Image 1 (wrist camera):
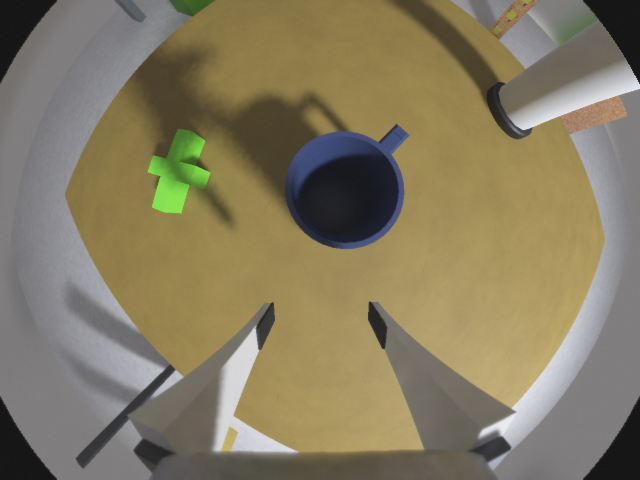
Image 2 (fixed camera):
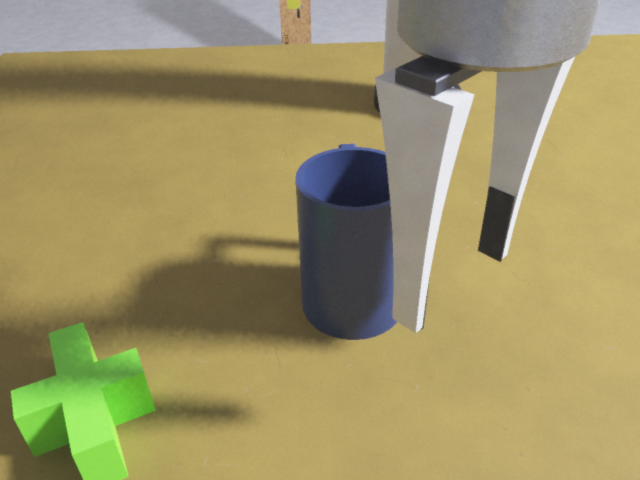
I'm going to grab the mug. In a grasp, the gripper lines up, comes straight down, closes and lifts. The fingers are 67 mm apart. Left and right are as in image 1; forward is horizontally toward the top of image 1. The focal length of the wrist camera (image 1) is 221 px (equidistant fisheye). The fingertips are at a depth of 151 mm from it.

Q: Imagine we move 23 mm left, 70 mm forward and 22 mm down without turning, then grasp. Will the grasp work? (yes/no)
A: yes

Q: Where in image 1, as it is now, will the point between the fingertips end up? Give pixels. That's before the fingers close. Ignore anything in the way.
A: (291, 212)
